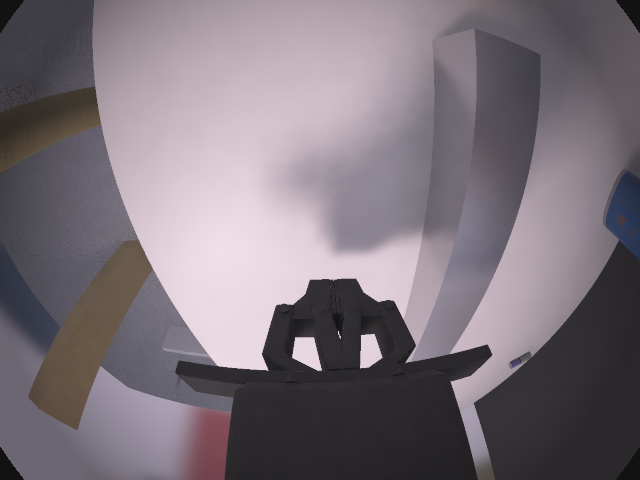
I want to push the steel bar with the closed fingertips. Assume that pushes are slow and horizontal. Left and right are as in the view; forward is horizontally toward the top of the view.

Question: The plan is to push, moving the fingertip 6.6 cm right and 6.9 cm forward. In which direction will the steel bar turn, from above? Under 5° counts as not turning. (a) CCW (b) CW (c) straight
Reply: b
